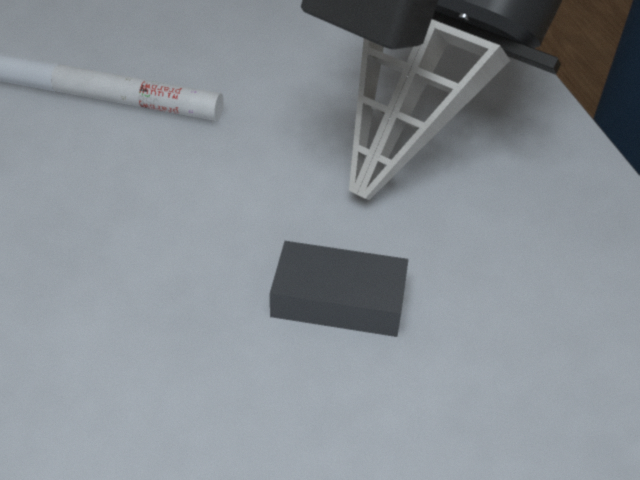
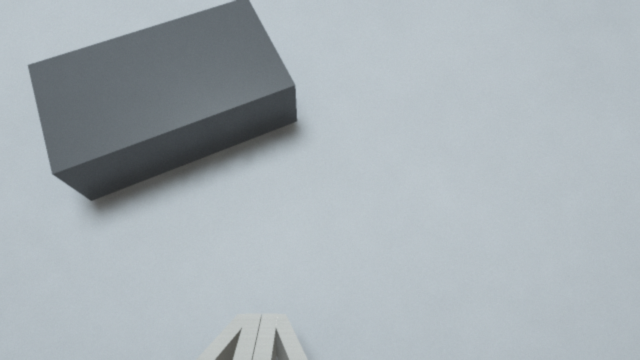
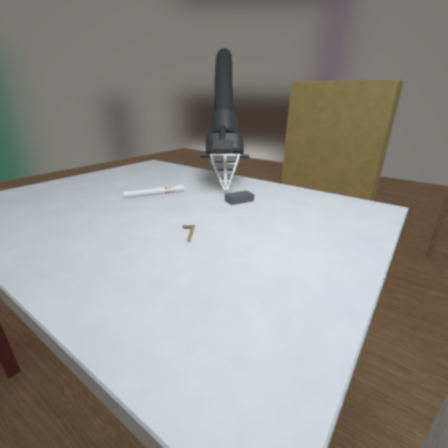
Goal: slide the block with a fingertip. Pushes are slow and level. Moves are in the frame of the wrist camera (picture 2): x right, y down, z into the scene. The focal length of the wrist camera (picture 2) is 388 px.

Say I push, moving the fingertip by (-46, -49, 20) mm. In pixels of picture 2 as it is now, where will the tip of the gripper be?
(102, 113)

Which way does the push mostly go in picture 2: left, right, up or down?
up

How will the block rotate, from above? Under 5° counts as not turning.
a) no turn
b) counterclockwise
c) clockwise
c
